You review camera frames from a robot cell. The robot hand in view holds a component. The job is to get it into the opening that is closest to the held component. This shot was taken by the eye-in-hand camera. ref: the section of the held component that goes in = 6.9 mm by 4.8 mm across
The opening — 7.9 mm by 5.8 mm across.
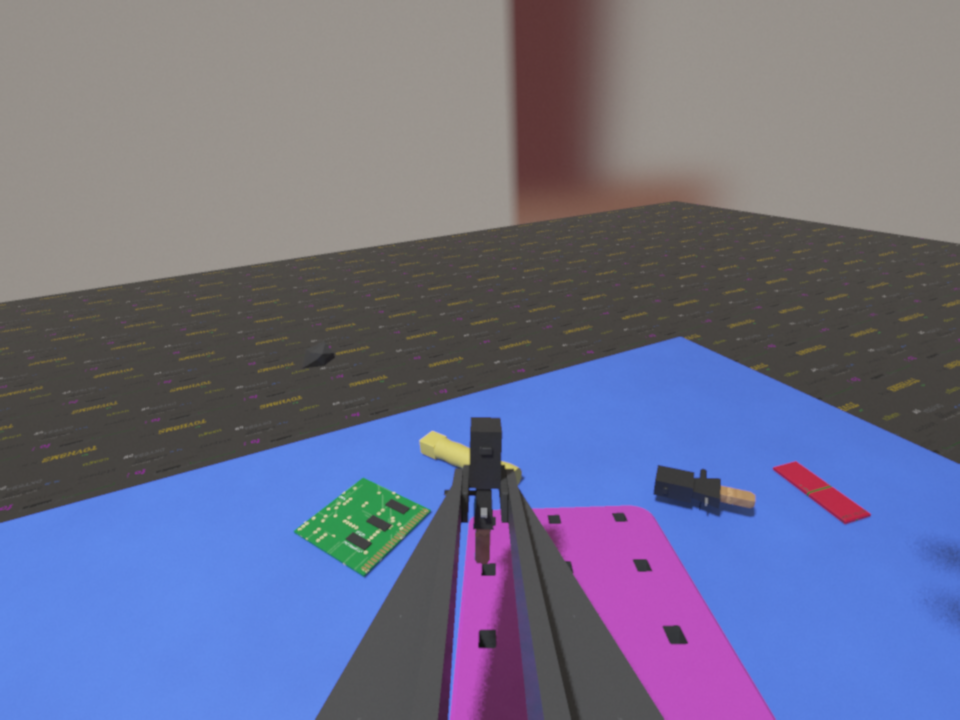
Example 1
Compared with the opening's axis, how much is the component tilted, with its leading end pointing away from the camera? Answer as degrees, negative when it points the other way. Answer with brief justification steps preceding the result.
If it were straight, the component would be seen about 55° from end-on
It's seen about 56° from end-on
Its back end leans 56 - 55 = 1° away from the camera, so its leading end points towards the camera
=> -1
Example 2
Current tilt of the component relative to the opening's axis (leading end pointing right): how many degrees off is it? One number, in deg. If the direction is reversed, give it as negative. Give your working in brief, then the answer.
Leading end at [482, 558]
30 mm back along its center line: [484, 473]
If it were straight, that would be at [476, 473]
The difference has a component of 7.6 px right
At about 3.22 px/mm, that's 7.6 / 3.22 = 2.4 mm
Its back end leans asin(2.4 / 30) = 5° that way, so its leading end points left
=> -5
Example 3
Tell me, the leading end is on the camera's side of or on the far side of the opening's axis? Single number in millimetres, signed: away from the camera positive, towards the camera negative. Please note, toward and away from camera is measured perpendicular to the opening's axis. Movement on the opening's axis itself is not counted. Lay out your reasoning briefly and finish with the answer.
Leading end at [482, 558], opening at [487, 638]
Gap along the axis ≈ 24.8 mm
Pushed straight in, it lands at [485, 624]
Its miss has a component of 14.0 px away from the camera
Scale that way ≈ 2.31 px/mm
Offset = 14.0 / 2.31 = 6.1 mm
=> 6.1
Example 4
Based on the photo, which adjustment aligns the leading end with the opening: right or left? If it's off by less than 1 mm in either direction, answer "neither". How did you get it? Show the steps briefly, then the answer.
Leading end at [482, 558], opening at [487, 638]
Gap along the axis ≈ 24.8 mm
Pushed straight in, it lands at [485, 624]
Its miss has a component of 0.6 px left
Scale that way ≈ 3.04 px/mm
Offset = 0.6 / 3.04 = 0.2 mm
=> neither
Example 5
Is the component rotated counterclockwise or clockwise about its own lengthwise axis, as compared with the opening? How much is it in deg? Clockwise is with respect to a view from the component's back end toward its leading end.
Counterclockwise, 2°
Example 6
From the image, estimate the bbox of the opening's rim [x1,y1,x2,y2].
[477, 629, 496, 648]
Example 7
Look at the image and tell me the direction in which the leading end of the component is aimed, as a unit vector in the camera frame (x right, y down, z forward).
[-0.03, 0.98, 0.21]
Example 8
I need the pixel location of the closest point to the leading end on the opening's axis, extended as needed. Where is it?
[483, 570]
